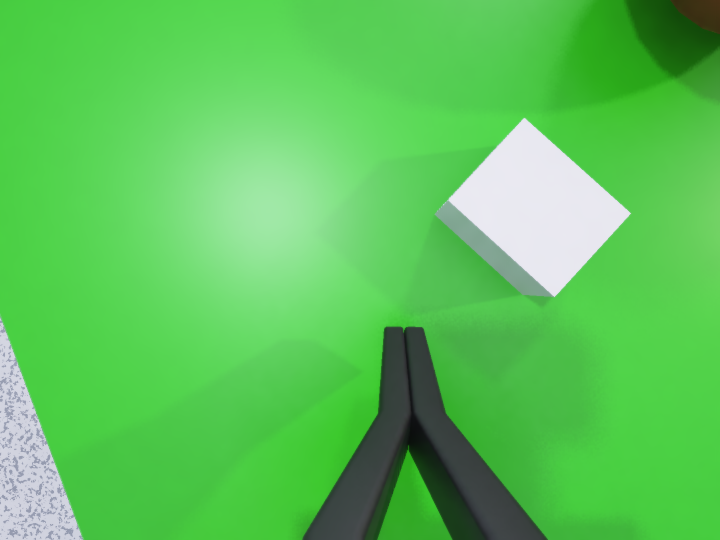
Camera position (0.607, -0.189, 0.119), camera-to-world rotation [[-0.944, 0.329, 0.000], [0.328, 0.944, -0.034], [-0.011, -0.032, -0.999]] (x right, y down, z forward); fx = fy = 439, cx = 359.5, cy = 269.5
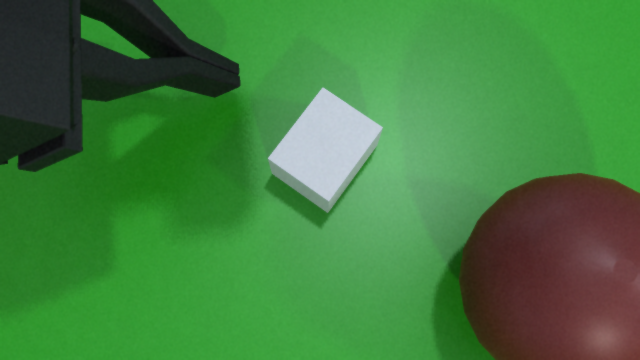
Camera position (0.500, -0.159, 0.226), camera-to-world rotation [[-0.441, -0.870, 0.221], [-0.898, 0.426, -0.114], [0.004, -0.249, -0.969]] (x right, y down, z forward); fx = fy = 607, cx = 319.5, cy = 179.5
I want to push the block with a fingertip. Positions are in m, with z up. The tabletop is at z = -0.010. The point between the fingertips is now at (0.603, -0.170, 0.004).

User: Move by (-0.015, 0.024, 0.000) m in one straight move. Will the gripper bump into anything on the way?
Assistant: No.

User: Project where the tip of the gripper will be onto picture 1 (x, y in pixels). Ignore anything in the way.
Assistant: (489, 417)
